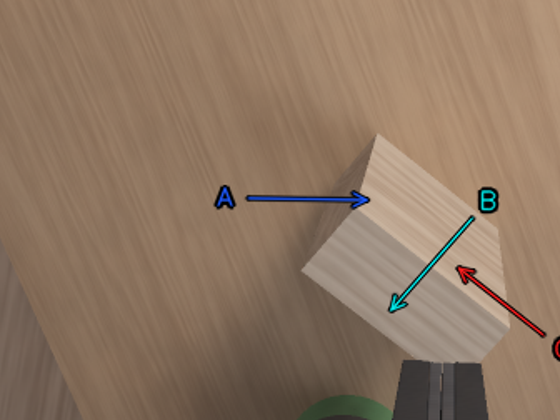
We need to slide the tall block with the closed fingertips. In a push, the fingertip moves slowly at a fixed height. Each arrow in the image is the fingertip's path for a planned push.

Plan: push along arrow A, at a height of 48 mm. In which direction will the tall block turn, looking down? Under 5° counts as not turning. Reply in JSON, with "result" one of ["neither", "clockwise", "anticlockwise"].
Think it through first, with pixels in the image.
The push goes from [248, 198] to [366, 200].
In the image, it goes mostly right.
The center of mass is at [412, 247]. Projected to the push's height, it's at [411, 253].
The push's line passes above the center of mass.
Pushing right, above the center of mass, turns it clockwise.
Answer: {"result": "clockwise"}
